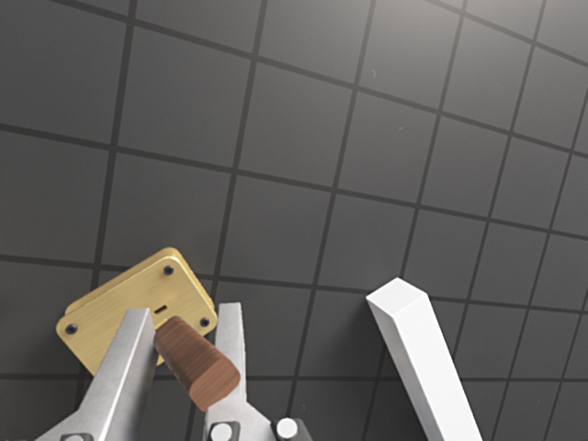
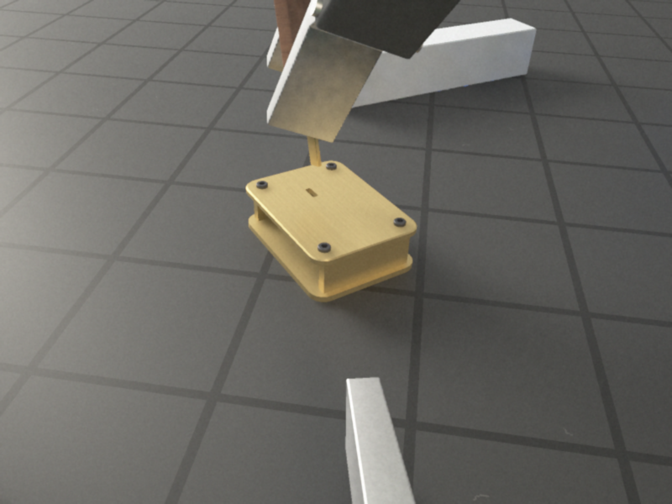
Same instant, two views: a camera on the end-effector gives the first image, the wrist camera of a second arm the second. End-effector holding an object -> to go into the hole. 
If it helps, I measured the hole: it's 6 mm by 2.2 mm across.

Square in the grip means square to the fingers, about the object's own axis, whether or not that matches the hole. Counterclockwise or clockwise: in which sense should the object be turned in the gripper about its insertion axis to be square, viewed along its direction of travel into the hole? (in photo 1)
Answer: Clockwise
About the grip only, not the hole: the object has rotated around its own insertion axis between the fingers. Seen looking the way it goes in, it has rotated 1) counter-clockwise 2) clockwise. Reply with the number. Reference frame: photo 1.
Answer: 1
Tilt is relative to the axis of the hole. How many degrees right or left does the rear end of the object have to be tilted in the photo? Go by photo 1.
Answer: 13° left.
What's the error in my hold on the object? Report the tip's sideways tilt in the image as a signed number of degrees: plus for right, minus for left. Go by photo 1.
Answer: -13°
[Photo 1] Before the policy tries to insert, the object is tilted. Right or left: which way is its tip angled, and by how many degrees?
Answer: Left, 13 degrees
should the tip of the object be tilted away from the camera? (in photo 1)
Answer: no
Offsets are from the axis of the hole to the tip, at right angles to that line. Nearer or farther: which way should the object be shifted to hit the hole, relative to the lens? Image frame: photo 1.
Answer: Nearer
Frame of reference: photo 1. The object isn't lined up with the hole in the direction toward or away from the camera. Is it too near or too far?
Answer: Too far
